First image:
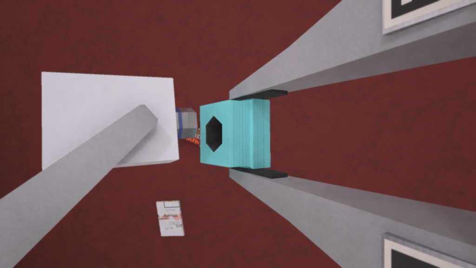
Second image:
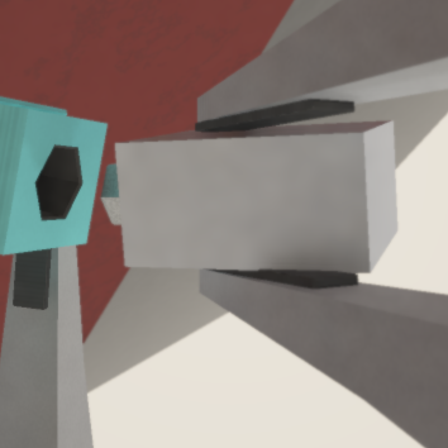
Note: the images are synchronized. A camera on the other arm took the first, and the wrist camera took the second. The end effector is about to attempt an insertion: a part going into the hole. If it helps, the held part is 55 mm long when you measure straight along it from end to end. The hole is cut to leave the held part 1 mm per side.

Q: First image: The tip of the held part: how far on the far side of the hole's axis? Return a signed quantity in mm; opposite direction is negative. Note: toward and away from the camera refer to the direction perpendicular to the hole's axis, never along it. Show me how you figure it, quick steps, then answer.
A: The first image: tip at [193, 122], hole at [213, 134]
The second image: tip at [117, 192], hole at [60, 183]
Let g be the gap along the axis, d the offset away from the first image's camera, and s the offset downward in the first image
s ≈ -5.2 mm
In the first image it looks 9.3 mm out along the axis: 0.86 g + 0.51 d + 0.01 s = 9.3
In the second image it looks -0.7 mm across the axis (down is positive): -1.0 d + 0.07 s = -0.7
Solving: g = 10.7 mm, d = 0.3 mm
Answer: 0.3

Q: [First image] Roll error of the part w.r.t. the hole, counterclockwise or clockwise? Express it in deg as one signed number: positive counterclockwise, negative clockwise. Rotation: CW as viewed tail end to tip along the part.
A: 9

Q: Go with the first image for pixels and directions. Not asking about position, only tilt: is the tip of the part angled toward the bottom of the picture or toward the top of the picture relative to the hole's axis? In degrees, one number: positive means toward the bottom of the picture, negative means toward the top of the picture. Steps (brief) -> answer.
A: Tip at [193, 122]
50 mm back along its center line: [65, 125]
If it were straight, that would be at [63, 118]
The difference has a component of 6.6 px toward the bottom of the picture
At about 2.73 px/mm, that's 6.6 / 2.73 = 2.4 mm
Its tail end leans asin(2.4 / 50) = 3° that way, so its tip points toward the top of the picture
Answer: -3

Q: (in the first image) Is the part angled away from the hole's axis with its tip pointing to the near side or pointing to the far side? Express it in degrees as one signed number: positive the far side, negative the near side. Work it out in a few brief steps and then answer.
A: If it were straight, the part would be seen about 64° from end-on
It's seen about 75° from end-on
Its tail end leans 75 - 64 = 11° to the far side, so its tip points to the near side
Answer: -11
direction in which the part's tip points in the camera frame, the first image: [0.91, -0.04, 0.42]
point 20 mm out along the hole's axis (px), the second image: [146, 201]
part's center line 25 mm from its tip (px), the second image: [229, 190]
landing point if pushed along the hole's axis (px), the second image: [73, 182]
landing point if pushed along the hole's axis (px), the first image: [213, 123]

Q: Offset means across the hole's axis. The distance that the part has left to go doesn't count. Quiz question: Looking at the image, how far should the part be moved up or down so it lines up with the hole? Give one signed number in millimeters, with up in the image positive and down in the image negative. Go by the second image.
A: -0.7 mm
